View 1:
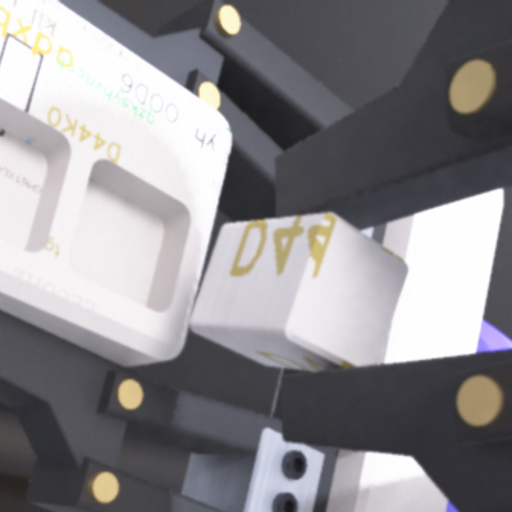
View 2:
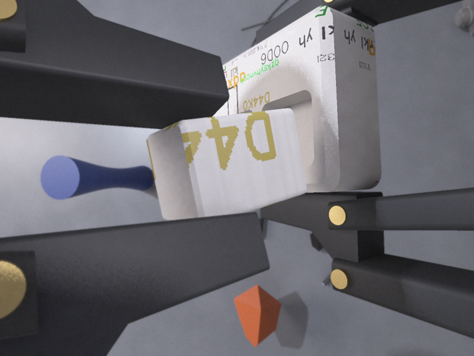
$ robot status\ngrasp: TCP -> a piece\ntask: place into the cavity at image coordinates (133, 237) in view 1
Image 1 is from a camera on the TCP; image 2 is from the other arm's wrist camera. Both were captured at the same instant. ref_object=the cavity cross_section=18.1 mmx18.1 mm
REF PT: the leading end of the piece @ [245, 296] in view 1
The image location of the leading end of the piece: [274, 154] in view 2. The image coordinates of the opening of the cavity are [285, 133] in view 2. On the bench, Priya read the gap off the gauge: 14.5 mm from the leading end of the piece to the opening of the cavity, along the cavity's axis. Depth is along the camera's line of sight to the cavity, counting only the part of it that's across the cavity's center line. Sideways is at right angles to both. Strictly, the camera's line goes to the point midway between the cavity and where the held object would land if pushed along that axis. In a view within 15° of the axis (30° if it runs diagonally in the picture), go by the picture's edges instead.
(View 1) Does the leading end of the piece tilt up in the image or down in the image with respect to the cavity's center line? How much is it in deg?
Up, 8°
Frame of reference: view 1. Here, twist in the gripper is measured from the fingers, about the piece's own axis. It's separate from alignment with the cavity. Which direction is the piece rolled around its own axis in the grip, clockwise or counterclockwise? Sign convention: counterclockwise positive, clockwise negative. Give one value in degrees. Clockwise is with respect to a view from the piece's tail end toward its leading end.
-18
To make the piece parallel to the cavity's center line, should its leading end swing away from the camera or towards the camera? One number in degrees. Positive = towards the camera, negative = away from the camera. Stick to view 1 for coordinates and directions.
7
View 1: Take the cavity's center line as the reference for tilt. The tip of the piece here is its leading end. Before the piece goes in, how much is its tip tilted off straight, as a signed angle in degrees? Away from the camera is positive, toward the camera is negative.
+7°
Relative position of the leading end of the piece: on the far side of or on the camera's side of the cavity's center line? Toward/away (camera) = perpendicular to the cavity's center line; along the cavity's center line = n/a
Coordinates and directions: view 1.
Far side
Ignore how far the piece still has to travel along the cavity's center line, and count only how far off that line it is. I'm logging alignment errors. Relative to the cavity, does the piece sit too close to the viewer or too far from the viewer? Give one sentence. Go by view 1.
It sits too far from the viewer.
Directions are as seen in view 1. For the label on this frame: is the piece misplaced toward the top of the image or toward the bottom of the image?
Bottom
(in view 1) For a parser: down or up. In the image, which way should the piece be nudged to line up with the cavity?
up
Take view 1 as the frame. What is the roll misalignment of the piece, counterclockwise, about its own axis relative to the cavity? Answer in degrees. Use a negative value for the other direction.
0
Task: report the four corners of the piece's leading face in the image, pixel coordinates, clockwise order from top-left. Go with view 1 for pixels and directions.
[223, 227], [297, 270], [266, 361], [189, 325]
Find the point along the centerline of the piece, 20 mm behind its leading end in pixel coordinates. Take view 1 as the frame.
[343, 298]
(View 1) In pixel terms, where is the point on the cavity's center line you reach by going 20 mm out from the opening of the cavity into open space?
[217, 203]
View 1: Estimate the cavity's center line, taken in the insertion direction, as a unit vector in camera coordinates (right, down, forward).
[-0.62, 0.01, 0.79]
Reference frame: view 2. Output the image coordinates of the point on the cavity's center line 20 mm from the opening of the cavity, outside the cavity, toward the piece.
[217, 127]
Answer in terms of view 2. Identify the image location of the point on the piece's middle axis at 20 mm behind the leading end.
[181, 174]
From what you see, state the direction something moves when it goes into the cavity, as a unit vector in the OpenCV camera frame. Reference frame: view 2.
[0.82, -0.02, 0.57]
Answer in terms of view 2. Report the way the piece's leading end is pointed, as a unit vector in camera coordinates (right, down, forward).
[0.80, -0.20, 0.56]
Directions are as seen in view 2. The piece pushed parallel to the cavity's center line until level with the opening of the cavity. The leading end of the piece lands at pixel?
[323, 156]
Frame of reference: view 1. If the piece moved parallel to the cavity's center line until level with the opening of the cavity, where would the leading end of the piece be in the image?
[184, 311]
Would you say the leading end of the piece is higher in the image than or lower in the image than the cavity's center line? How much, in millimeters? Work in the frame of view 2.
Lower, 4.8 mm
